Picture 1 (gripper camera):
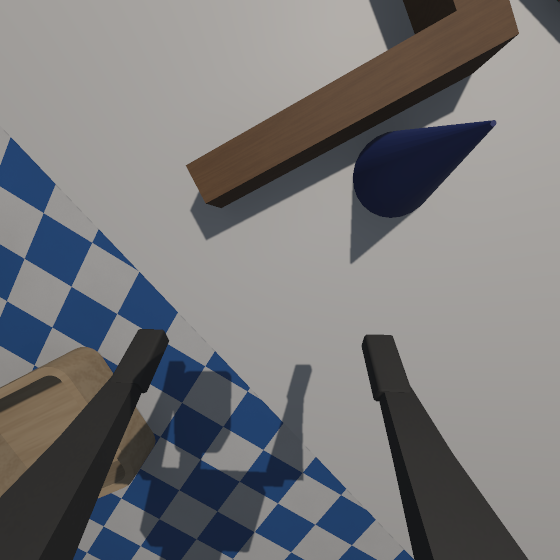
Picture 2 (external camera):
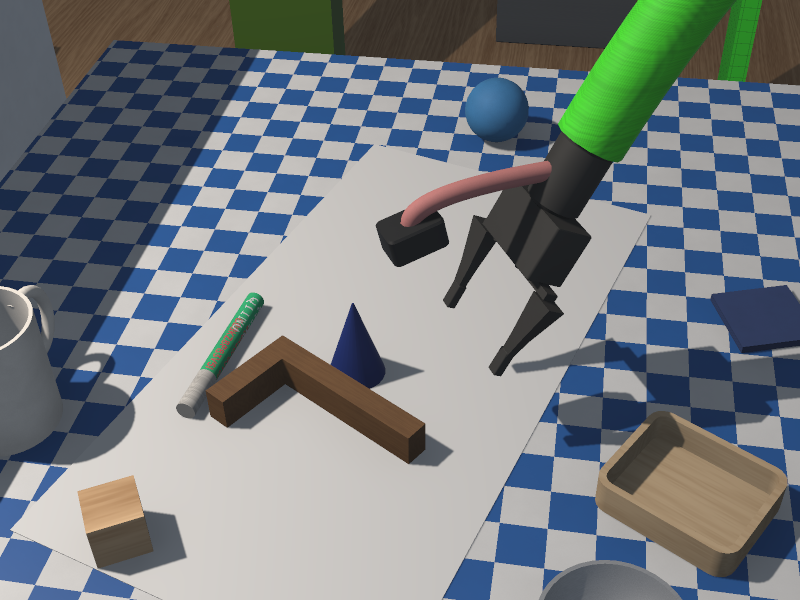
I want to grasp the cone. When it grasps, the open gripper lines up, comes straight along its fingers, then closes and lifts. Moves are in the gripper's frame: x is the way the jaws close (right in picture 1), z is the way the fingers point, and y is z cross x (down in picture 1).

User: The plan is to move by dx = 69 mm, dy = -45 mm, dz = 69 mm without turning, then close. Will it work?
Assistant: Yes
